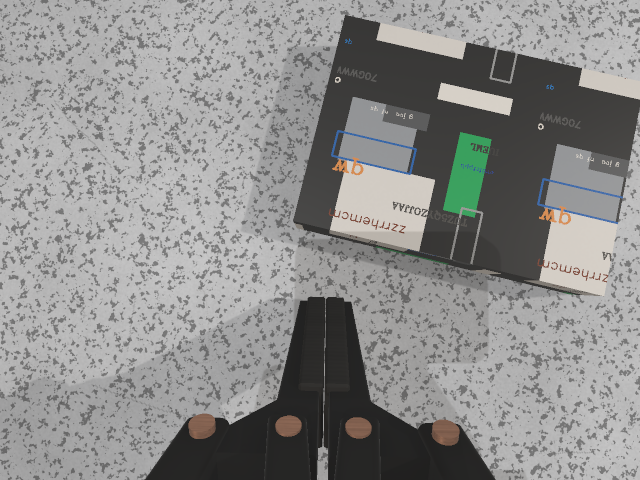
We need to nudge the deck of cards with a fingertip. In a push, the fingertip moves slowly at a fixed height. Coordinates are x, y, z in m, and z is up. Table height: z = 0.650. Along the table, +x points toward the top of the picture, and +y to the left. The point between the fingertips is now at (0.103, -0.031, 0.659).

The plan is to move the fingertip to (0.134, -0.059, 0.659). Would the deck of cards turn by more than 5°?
No
